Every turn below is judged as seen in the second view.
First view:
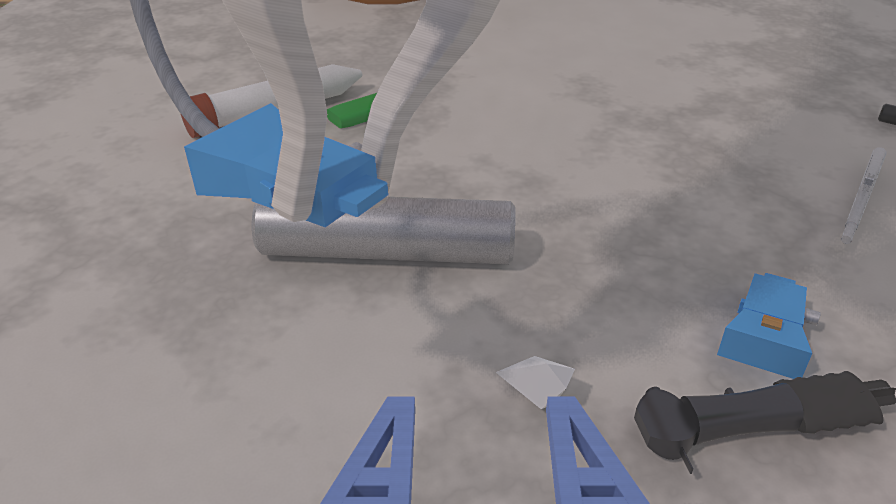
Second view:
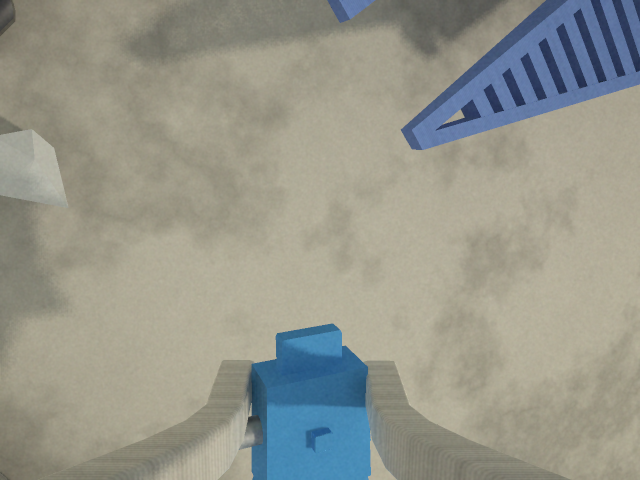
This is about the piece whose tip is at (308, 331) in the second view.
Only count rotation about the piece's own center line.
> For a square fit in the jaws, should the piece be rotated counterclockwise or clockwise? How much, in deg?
22° clockwise
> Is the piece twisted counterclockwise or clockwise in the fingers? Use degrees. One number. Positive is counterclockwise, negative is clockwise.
22
